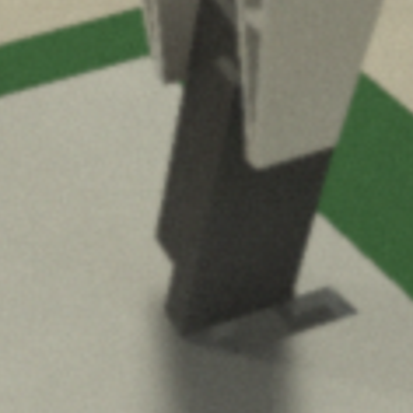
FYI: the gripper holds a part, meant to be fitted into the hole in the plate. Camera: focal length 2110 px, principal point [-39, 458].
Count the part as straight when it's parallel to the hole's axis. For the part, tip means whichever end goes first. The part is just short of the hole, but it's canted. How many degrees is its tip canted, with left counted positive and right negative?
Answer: +7°

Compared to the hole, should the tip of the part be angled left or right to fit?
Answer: Right.

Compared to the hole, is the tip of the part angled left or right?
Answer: Left.

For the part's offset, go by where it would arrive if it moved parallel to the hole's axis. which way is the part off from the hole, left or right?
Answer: left

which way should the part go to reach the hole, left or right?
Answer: right

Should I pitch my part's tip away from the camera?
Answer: No.

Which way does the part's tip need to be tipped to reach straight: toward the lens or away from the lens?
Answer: Toward the lens, by 13°.

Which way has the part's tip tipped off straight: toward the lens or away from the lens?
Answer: Away from the lens, by 13°.
